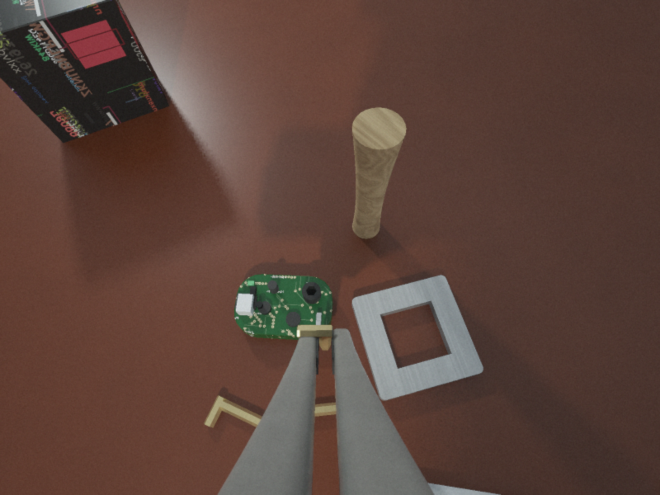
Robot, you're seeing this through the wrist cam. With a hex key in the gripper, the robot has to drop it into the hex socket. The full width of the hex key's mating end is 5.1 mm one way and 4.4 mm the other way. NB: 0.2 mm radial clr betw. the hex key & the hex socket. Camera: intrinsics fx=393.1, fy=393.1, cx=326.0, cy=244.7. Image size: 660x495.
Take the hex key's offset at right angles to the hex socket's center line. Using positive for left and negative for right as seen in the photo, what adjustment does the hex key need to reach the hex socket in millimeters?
+7.0 mm
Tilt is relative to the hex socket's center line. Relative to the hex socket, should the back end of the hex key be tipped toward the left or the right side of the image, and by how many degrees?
Toward the left side, 2 degrees
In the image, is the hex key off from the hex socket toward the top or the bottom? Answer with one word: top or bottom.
bottom
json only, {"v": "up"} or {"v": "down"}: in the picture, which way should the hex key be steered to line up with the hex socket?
{"v": "up"}
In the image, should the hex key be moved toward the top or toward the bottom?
Top
